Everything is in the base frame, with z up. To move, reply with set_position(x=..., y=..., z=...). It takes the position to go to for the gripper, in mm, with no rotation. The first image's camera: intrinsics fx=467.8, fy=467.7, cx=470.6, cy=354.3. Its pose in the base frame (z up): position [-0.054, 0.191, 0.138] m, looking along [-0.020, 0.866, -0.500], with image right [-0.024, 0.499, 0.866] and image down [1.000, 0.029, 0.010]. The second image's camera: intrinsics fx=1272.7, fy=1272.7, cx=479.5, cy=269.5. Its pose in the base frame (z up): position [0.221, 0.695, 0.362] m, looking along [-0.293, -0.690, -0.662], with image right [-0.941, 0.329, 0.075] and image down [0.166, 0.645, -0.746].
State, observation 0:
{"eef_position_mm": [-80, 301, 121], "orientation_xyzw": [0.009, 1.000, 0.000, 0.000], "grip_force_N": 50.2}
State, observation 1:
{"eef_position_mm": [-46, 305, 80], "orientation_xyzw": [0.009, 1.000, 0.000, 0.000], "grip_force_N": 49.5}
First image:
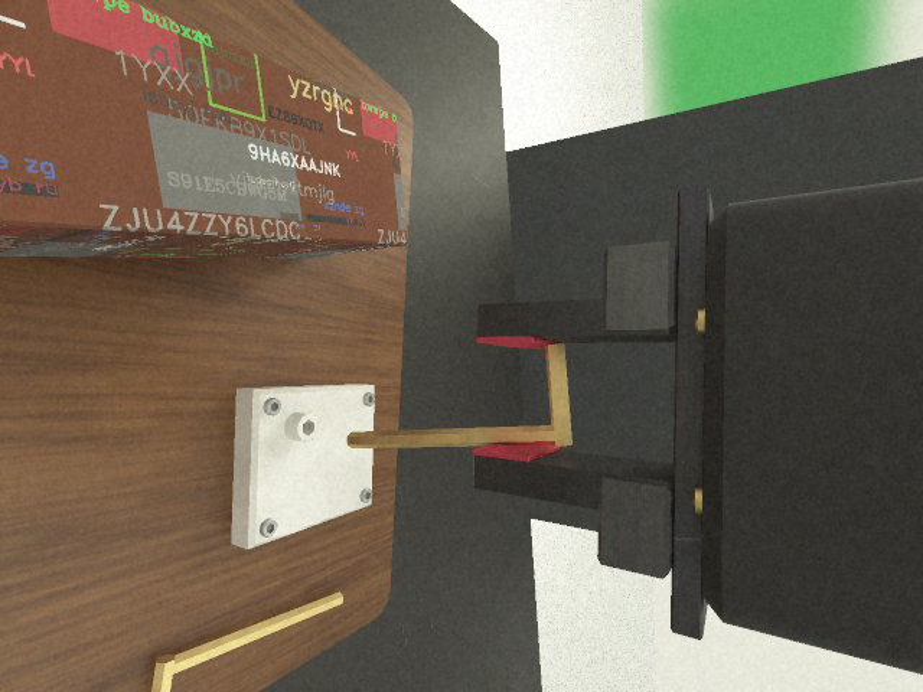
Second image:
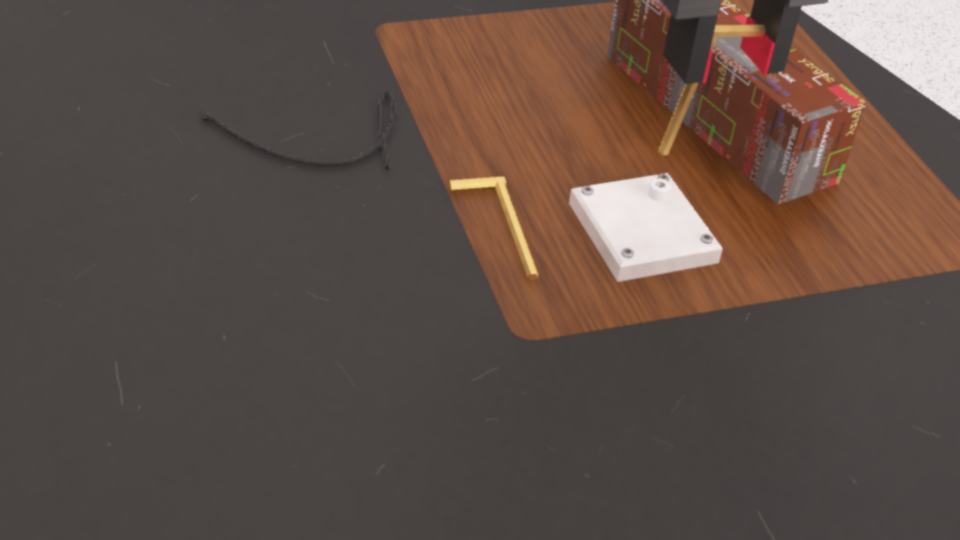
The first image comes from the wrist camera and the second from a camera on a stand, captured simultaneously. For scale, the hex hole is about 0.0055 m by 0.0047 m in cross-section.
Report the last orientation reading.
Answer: [0.009, 1.000, 0.000, 0.000]
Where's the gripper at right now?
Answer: [-46, 305, 80]
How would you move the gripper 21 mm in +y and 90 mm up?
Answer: set_position(x=-46, y=326, z=170)
